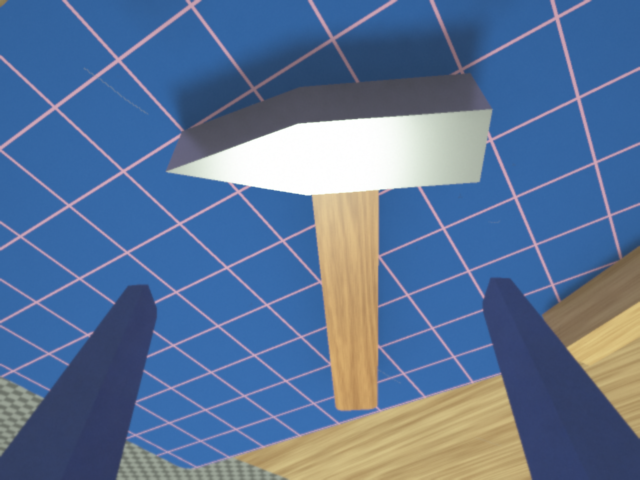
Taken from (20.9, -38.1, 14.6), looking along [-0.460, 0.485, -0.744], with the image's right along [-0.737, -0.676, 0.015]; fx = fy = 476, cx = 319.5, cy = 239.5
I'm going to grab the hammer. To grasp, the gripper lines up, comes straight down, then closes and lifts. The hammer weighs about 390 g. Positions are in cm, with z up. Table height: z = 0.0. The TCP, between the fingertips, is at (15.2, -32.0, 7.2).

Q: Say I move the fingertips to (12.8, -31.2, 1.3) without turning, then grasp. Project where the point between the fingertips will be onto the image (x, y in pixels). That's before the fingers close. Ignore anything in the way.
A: (351, 211)

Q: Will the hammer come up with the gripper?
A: Yes
